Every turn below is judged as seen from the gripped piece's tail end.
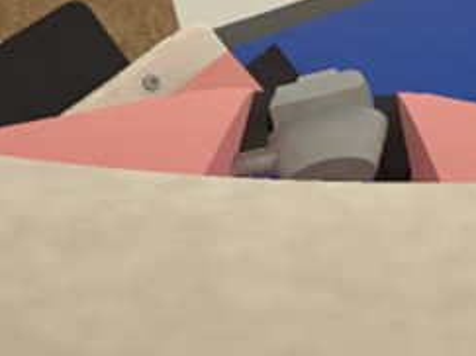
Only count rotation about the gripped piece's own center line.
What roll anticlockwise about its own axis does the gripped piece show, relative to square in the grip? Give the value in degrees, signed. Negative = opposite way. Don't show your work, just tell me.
+15
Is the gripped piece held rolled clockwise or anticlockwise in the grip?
Anticlockwise
